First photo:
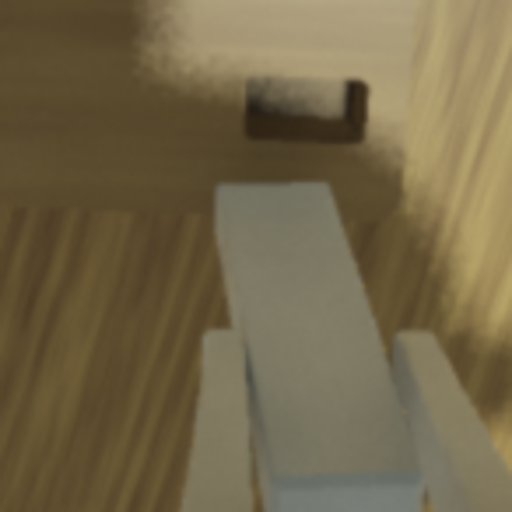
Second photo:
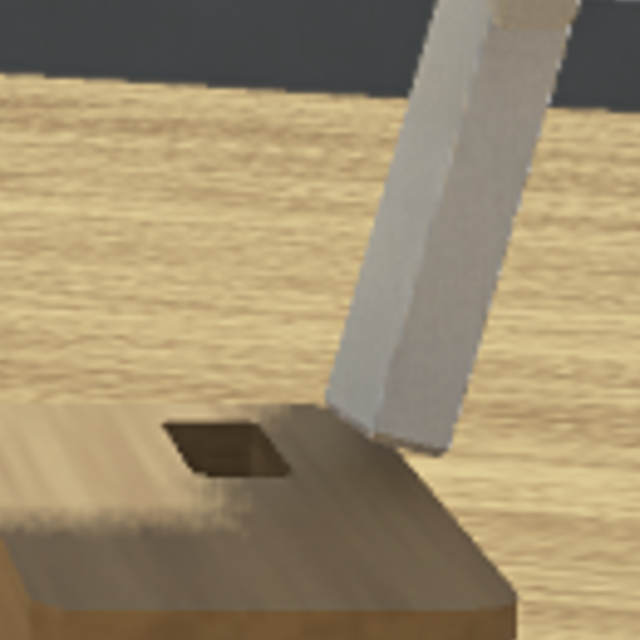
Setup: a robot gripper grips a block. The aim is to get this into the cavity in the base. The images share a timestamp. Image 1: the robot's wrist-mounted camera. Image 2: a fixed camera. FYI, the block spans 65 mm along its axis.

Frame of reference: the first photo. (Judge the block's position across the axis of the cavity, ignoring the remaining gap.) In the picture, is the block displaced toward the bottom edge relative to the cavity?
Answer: Yes
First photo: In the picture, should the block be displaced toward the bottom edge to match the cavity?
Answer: No
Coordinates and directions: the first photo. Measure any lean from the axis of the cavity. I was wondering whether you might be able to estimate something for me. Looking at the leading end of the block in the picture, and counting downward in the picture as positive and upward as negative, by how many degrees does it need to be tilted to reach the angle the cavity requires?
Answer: +14.7°
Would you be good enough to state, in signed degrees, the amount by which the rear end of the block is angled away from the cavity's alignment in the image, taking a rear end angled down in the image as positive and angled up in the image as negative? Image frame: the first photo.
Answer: +14.7°
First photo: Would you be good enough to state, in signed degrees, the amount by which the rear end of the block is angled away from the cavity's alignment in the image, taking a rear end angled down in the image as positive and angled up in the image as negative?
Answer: +14.7°
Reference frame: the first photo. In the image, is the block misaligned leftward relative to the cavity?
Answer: Yes
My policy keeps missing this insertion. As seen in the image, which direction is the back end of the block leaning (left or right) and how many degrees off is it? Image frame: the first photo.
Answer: Right, 5.1 degrees
